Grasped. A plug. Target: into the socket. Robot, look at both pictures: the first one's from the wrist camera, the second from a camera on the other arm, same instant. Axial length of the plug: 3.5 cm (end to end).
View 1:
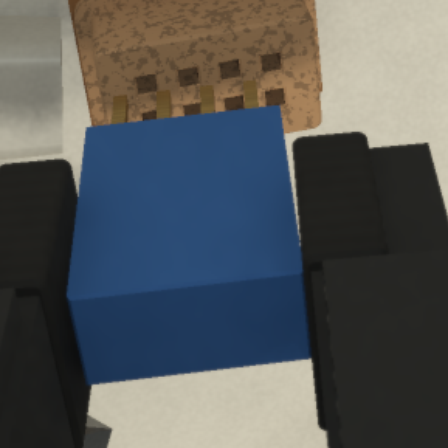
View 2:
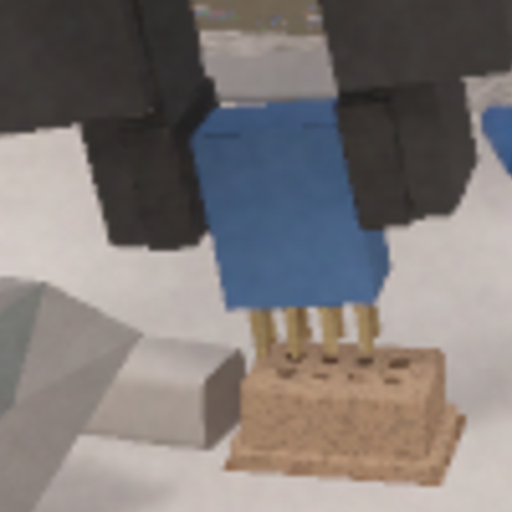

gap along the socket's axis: 3.3 mm
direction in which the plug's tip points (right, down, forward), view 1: [-0.07, -0.44, 0.89]
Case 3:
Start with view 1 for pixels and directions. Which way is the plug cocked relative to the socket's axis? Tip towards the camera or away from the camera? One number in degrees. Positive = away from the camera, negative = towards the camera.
-1
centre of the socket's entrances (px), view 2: (343, 368)
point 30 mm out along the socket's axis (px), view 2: (332, 168)
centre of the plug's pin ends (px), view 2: (319, 345)
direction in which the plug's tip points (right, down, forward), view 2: [0.18, 0.86, 0.48]
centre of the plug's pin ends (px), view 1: (188, 111)
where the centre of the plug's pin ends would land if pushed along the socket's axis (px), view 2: (320, 366)
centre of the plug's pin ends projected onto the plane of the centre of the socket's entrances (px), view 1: (185, 96)
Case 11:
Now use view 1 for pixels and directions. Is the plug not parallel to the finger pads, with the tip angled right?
no
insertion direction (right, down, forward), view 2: [0.07, 0.86, 0.50]
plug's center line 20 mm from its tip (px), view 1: (190, 224)
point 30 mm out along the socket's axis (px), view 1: (253, 255)
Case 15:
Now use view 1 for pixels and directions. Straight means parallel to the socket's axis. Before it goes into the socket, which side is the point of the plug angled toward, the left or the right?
It's angled toward the right.
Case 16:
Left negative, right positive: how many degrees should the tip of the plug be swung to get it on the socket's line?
-6°
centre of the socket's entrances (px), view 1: (212, 92)
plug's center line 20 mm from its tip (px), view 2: (295, 215)
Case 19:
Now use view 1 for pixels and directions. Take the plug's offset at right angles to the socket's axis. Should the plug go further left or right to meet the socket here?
right
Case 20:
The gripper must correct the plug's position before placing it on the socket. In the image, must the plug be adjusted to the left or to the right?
To the right
